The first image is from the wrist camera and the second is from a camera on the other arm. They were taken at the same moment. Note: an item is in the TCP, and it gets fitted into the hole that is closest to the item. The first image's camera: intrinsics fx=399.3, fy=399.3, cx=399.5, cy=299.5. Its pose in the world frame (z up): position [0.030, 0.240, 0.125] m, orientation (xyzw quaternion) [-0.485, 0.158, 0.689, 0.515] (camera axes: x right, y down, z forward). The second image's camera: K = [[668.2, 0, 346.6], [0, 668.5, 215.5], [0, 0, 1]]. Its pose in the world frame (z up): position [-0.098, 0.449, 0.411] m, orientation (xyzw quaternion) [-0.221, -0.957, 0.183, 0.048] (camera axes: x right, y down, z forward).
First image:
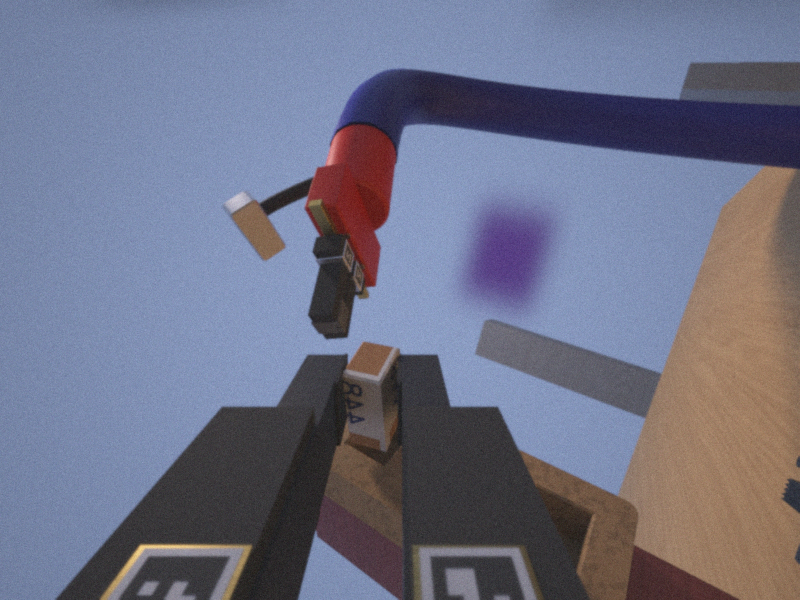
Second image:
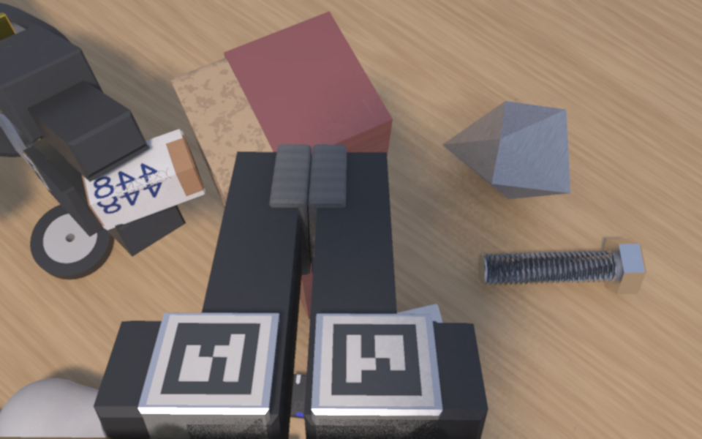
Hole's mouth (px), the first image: (382, 433)
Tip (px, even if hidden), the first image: (377, 428)
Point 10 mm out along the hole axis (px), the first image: (381, 416)
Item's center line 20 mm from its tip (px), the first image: (374, 393)
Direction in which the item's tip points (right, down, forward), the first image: [0.03, 0.84, 0.54]
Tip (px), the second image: (194, 160)
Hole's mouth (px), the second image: (206, 162)
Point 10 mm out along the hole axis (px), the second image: (180, 173)
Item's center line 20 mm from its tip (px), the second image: (139, 180)
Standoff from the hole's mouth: 4.0 mm
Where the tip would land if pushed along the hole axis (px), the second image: (204, 156)
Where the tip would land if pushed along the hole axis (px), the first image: (377, 435)
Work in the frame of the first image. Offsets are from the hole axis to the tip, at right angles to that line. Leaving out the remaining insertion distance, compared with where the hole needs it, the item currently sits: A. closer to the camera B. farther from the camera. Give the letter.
A
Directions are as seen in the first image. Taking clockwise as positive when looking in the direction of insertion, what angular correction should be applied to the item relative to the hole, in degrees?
15°
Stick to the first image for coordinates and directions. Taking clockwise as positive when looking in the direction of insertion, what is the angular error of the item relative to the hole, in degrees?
-15°
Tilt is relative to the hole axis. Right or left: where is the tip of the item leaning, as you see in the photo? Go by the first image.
right
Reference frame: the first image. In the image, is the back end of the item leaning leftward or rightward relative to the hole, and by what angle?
Leftward, 2°
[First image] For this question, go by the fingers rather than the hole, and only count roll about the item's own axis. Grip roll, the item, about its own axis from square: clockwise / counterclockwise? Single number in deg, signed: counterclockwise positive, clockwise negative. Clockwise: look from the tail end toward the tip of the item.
-19
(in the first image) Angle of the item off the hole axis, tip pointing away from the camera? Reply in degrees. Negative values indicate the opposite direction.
3
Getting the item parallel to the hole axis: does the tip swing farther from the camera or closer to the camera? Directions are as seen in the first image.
Closer
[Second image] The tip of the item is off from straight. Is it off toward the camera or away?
toward
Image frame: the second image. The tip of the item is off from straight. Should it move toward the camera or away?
away
